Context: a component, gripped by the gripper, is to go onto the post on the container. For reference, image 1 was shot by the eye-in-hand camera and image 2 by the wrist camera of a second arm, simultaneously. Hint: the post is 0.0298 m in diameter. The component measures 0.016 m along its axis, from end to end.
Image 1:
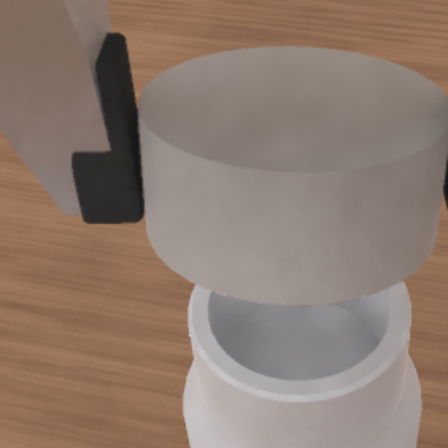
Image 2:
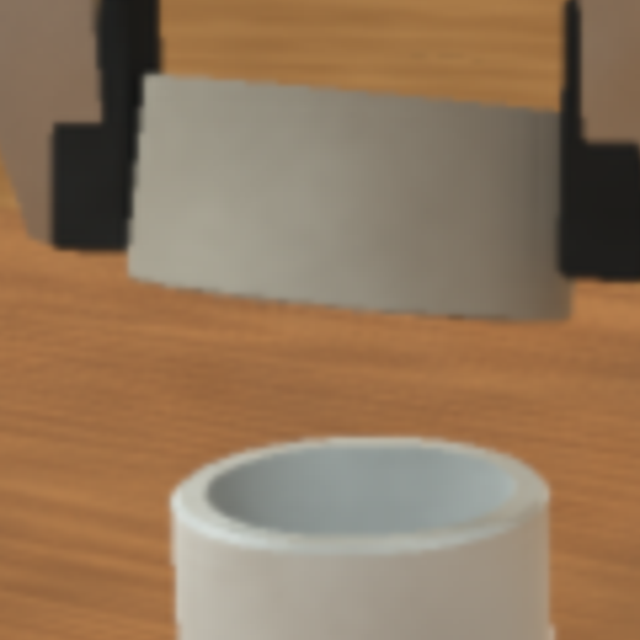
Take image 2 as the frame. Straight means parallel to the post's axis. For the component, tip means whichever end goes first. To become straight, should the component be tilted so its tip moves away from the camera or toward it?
It should be tilted so its tip moves away from the camera.
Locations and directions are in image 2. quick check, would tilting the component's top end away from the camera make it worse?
yes
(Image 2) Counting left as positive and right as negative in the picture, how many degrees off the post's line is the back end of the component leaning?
-8°
